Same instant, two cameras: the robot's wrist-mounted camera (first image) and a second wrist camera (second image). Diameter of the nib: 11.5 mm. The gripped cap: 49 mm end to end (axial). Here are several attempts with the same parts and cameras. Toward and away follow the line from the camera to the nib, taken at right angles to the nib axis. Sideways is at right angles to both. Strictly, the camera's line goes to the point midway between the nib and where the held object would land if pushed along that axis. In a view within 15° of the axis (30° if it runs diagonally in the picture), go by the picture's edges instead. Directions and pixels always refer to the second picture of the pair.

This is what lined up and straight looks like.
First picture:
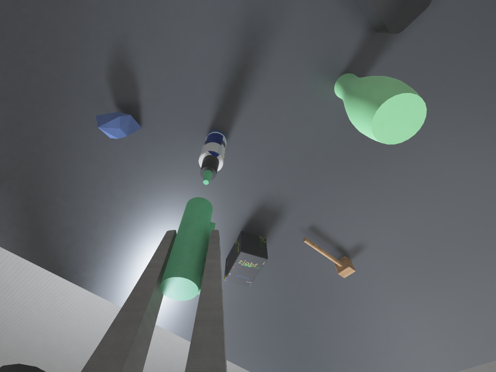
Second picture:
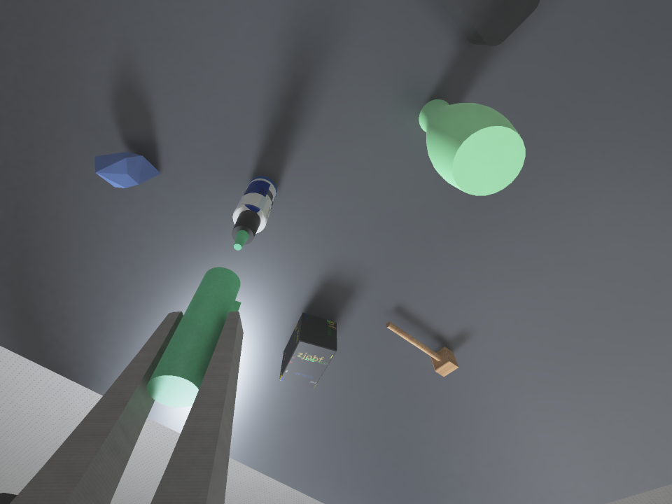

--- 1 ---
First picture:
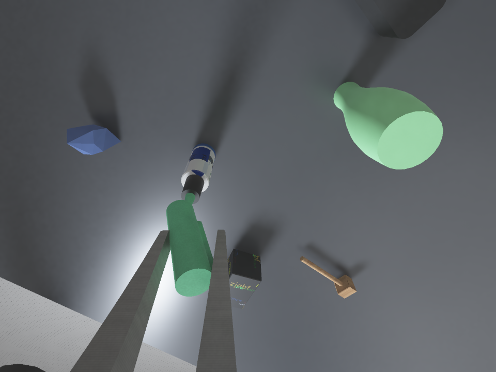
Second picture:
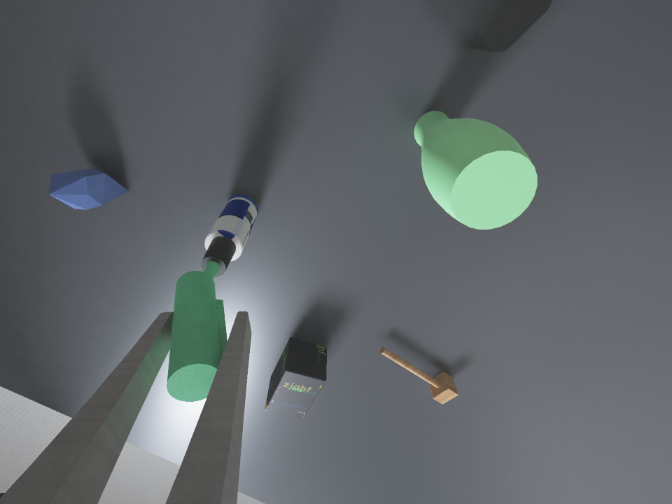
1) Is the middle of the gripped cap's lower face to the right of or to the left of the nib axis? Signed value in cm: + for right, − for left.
-0.26
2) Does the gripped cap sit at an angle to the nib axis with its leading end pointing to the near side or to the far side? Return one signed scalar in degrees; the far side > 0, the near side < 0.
13
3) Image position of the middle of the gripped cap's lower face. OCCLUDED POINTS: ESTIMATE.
(195, 285)
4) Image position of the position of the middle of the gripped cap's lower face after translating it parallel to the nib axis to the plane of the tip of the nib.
(197, 282)
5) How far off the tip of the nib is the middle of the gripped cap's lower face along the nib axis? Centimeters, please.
0.24 cm
